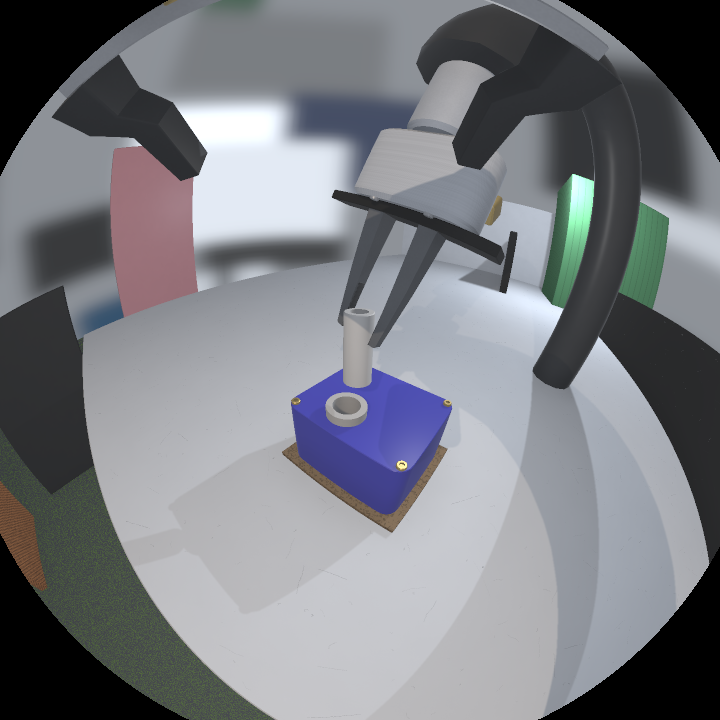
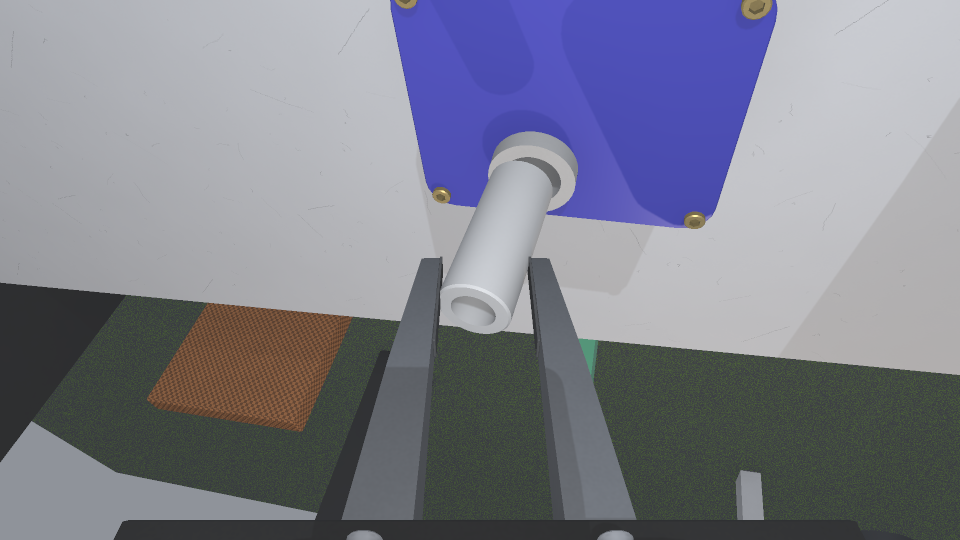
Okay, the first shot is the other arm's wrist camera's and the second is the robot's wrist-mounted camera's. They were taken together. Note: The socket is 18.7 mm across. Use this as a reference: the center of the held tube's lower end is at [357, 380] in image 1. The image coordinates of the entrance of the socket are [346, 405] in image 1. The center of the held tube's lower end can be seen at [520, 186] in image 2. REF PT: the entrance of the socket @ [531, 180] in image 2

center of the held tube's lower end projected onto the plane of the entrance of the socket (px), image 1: [356, 397]
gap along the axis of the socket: 14.3 mm
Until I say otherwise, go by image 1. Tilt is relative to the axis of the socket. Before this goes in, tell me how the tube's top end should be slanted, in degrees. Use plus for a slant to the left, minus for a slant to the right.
-1.8°
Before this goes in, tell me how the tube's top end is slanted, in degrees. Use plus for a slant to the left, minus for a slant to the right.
+1.8°
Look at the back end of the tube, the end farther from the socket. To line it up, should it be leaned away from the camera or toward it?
Toward it
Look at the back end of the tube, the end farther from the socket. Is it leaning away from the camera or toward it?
Away
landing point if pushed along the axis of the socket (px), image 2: [529, 154]
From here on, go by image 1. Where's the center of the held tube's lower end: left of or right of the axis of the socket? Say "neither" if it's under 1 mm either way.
right
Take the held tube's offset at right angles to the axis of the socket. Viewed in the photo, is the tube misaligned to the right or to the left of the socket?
Right
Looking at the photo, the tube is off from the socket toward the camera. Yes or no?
No
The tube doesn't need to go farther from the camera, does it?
No, it doesn't.
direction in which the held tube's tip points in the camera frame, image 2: [0.29, -0.73, 0.62]
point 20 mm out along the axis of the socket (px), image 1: [347, 380]
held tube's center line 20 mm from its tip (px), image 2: [502, 235]
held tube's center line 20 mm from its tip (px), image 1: [358, 352]
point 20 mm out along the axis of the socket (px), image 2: [519, 226]
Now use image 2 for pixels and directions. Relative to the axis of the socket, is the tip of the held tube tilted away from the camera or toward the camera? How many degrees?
1.2 degrees away
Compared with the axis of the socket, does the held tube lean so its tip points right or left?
right
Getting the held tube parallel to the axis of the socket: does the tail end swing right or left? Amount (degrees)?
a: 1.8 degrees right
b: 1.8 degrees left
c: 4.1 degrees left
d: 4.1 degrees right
d
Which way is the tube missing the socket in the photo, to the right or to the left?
It's missing it to the left.
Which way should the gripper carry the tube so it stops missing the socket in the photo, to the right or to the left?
It should carry it to the right.
